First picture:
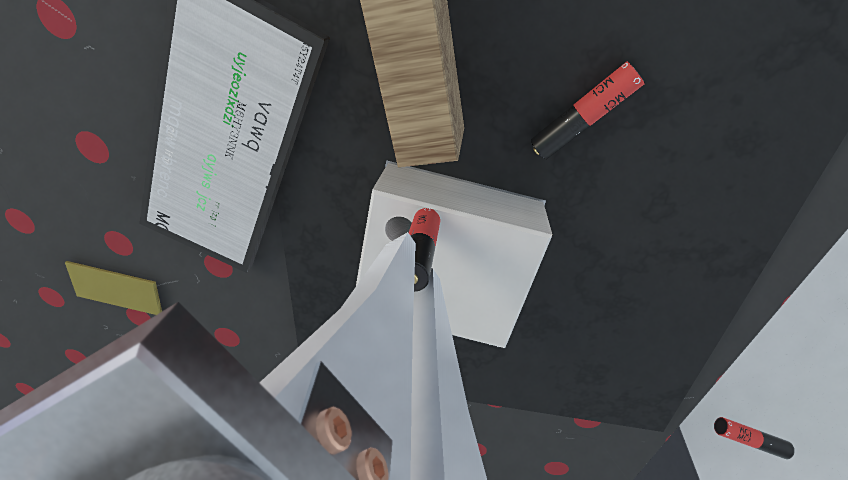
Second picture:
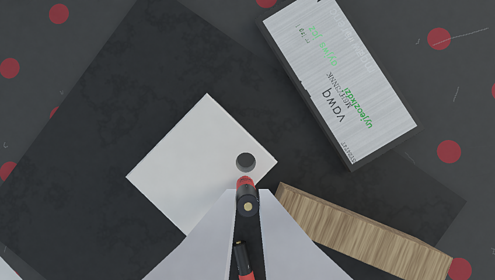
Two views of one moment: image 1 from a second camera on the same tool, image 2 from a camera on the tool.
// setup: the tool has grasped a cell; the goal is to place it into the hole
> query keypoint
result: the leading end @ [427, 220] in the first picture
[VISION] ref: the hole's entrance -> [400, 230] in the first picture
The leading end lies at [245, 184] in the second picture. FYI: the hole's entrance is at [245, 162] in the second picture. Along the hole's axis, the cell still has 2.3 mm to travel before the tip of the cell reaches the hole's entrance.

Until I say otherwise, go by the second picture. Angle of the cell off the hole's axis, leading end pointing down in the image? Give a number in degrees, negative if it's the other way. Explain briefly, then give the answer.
Leading end at [245, 184]
30 mm back along its center line: [246, 197]
If it were straight, that would be at [244, 195]
The difference has a component of 2.3 px down in the image
At about 2.04 px/mm, that's 2.3 / 2.04 = 1.1 mm
Its back end leans asin(1.1 / 30) = 2° that way, so its leading end points up in the image
=> -2
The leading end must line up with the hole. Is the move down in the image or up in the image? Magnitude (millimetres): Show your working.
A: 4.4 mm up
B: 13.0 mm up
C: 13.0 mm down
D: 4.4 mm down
Leading end at [245, 184], hole at [245, 162]
Gap along the axis ≈ 2.3 mm
Pushed straight in, it lands at [245, 183]
Its miss has a component of 21.0 px down in the image
Scale that way ≈ 1.62 px/mm
Offset = 21.0 / 1.62 = 13.0 mm
=> B
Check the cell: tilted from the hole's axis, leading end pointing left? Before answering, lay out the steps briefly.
Leading end at [245, 184]
30 mm back along its center line: [246, 197]
If it were straight, that would be at [244, 195]
The difference has a component of 2.2 px right
At about 2.04 px/mm, that's 2.2 / 2.04 = 1.1 mm
Its back end leans asin(1.1 / 30) = 2° that way, so its leading end points left
=> Yes
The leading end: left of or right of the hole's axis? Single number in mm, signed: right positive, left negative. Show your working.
Leading end at [245, 184], hole at [245, 162]
Gap along the axis ≈ 2.3 mm
Pushed straight in, it lands at [245, 183]
Its miss has a component of 0.7 px left
Scale that way ≈ 1.62 px/mm
Offset = 0.7 / 1.62 = 0.4 mm
=> -0.4
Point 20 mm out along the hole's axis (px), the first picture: [390, 255]
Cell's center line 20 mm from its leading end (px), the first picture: [421, 242]
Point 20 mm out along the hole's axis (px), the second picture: [245, 166]
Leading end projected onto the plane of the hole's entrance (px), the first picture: [427, 217]
